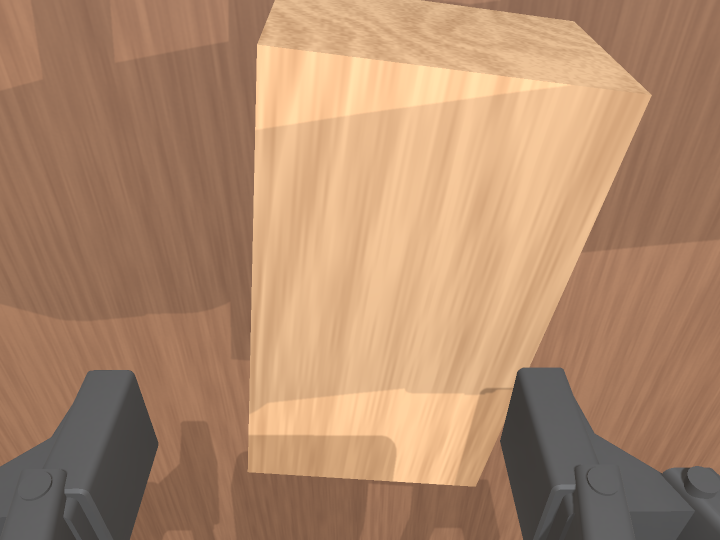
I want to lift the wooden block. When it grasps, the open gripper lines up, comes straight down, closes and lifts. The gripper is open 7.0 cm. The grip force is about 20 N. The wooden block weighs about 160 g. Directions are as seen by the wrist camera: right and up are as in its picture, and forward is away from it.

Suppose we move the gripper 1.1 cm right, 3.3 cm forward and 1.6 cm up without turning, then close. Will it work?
Yes

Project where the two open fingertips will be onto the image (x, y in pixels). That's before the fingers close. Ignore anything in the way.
[239, 314] and [518, 313]

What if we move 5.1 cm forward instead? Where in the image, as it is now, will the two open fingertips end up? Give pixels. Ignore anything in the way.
[213, 366] and [462, 364]

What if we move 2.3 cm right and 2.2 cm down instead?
[264, 521] and [623, 518]
